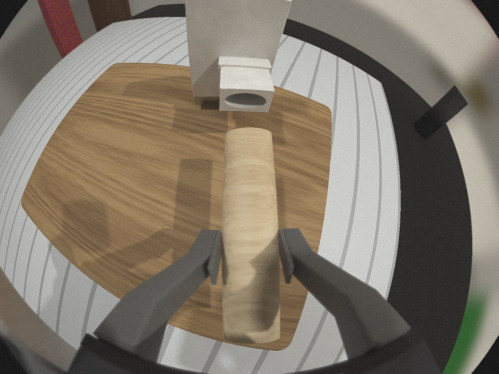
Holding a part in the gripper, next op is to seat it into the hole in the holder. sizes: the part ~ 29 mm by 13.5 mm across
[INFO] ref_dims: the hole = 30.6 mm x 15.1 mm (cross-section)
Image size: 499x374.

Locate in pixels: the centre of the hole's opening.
x=245, y=100

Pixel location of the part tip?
x=248, y=134

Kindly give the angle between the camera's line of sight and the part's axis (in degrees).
53.4

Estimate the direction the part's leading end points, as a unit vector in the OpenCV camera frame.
[-0.02, -0.94, 0.34]

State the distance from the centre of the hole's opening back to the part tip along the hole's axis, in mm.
31.5

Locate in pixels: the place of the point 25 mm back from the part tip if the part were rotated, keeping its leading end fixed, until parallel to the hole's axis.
x=251, y=169

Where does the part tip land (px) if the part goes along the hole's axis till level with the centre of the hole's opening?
x=245, y=100

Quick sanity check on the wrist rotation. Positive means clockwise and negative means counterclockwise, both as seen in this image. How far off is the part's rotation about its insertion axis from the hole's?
-8.0°

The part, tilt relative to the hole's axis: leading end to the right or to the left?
Right

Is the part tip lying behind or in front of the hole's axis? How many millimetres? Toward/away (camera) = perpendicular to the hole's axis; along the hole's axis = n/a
0.2 mm in front

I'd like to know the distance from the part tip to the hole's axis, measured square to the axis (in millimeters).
0.4
